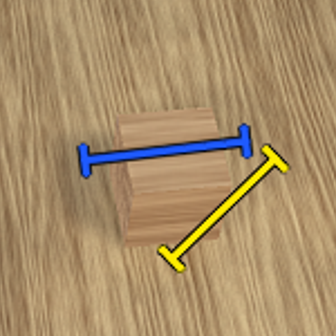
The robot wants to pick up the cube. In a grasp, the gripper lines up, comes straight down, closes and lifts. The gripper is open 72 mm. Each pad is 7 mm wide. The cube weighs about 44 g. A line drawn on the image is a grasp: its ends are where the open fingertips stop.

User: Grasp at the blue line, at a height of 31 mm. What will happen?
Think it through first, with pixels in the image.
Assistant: Open fingertips: (84, 160) and (245, 141)
Way in: clear.
The fingers overlap it by 11 mm from their tips.
Width at the pads: 41 mm
Once gripped, the pads press on it head-on.
Weight: about 44 g
Center of mass: (168, 177), 7 mm horizontally from the middle of where it's gripped
The pads can hold that.
Answer: It's held firmly, and lifts cleanly.
